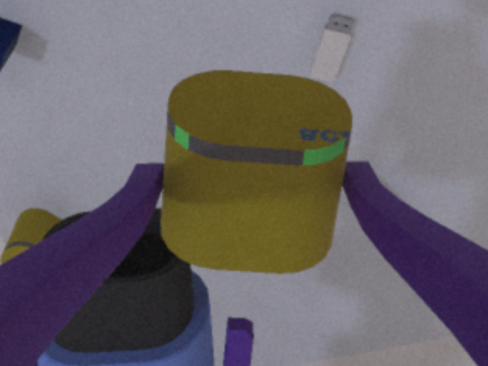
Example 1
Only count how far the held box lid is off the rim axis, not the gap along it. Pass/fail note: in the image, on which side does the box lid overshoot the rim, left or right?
Right
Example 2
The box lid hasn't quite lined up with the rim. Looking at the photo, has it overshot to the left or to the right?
It has overshot to the right.
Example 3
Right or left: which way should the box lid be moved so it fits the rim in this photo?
left
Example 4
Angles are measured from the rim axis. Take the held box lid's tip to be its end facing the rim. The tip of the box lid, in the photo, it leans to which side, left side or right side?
left
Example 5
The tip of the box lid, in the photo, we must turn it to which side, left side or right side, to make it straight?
right
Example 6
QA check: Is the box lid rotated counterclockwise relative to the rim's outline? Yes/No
No
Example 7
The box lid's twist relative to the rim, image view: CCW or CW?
CW
